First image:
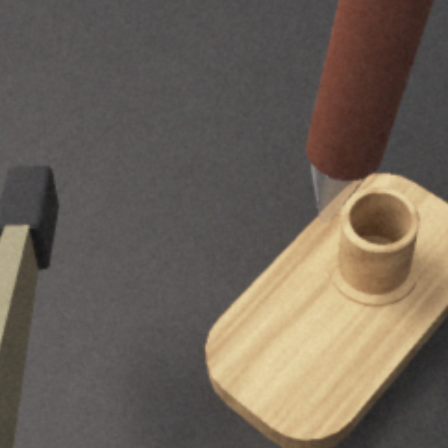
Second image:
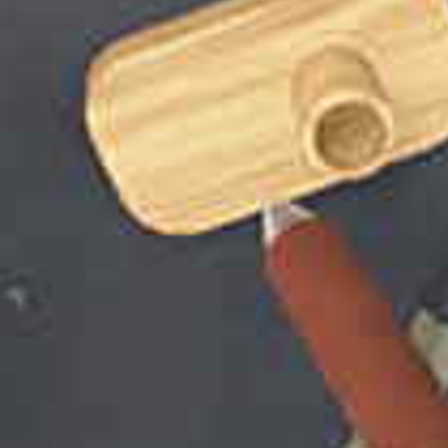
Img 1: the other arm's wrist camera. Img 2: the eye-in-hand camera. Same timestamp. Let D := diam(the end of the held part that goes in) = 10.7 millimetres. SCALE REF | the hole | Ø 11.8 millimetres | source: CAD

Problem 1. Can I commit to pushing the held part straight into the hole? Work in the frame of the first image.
Not yet. Swing the held part's tail end 7° to the left and 7° toward the viewer, pivoting on its tip. Move the held part 10 mm to the right and 10 mm away from the viewer. Then guide it straight in.

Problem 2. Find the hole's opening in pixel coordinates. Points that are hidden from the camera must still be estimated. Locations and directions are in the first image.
(380, 218)

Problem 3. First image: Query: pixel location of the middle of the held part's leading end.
(325, 217)

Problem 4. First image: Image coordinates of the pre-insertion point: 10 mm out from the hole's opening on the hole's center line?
(384, 188)

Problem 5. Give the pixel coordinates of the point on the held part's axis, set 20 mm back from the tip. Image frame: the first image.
(347, 138)

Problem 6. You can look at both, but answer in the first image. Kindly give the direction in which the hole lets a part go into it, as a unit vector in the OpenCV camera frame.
[0.05, 0.54, 0.84]

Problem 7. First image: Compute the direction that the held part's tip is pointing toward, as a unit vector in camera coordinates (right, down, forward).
[-0.10, 0.62, 0.78]

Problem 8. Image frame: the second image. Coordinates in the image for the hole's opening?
(350, 136)

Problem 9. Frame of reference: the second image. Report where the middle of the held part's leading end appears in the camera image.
(271, 200)

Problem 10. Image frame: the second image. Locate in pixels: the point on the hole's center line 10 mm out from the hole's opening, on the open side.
(360, 167)

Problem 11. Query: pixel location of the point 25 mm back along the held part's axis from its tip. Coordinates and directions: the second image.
(324, 285)

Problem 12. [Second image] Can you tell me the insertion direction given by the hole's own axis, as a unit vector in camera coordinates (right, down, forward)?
[-0.18, -0.66, 0.73]

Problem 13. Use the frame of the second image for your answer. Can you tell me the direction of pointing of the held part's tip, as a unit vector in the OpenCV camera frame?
[-0.35, -0.63, 0.70]

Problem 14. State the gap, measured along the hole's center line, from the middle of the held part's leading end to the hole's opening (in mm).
15 mm

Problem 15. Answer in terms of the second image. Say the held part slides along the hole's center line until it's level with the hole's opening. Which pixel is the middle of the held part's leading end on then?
(260, 153)

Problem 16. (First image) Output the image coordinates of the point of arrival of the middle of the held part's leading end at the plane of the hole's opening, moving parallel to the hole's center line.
(323, 260)

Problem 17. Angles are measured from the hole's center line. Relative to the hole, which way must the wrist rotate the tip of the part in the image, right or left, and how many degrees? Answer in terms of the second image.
Right, 10 degrees

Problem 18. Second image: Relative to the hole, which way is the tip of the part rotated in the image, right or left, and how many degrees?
Left, 10 degrees
